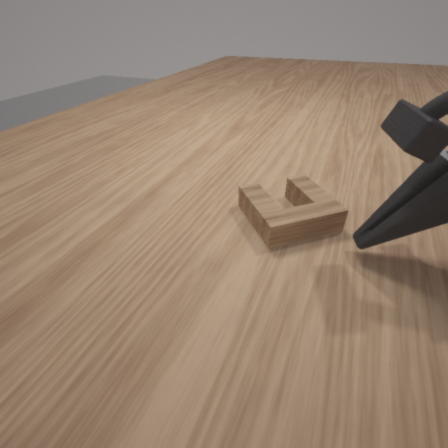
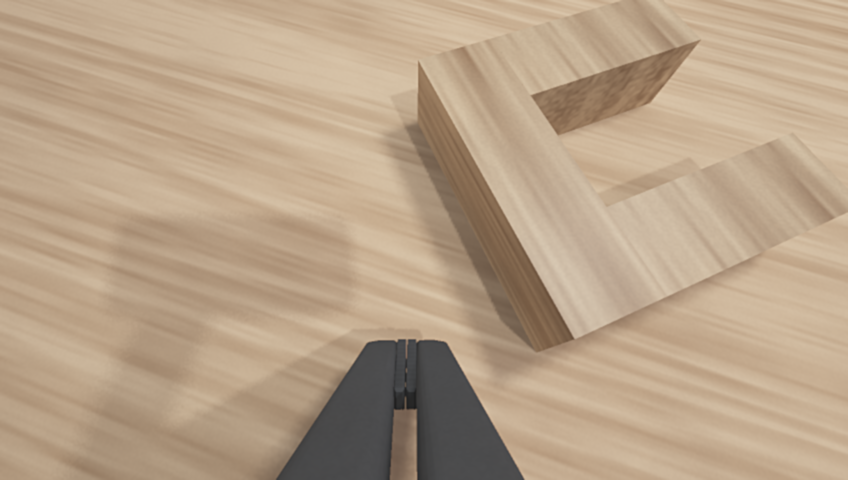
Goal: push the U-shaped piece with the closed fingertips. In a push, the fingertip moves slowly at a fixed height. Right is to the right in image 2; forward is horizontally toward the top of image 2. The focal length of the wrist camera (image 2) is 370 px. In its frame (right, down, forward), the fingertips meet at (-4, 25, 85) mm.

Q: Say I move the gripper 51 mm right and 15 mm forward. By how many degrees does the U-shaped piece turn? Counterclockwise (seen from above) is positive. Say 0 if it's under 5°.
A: 23
